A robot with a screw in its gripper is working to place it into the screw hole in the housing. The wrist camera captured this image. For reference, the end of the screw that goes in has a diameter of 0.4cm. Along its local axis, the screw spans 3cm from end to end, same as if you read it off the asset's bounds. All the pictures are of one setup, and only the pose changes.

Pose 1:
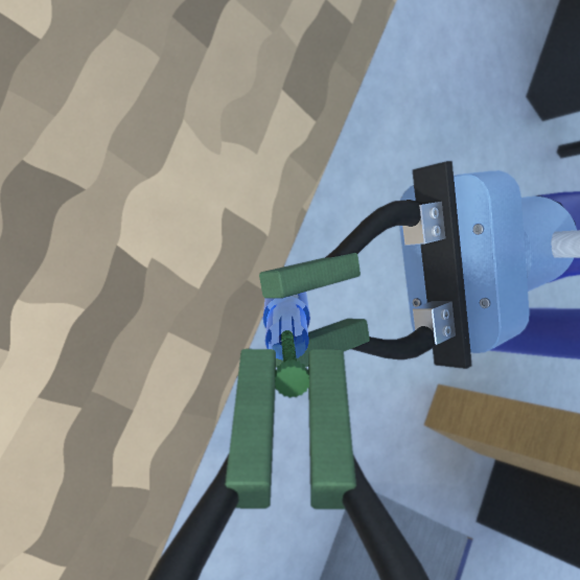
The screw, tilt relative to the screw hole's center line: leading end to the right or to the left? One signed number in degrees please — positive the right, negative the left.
-2

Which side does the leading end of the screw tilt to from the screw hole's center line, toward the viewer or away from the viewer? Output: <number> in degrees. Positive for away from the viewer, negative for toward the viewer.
-3

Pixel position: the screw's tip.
[287, 335]

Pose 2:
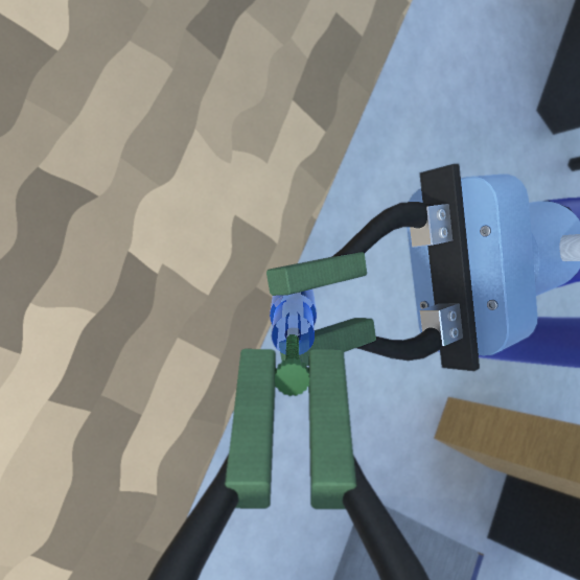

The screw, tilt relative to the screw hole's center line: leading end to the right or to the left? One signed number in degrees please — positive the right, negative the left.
0

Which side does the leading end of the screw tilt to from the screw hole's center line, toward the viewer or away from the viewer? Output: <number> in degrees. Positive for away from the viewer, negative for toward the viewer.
0

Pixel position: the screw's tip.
[292, 339]
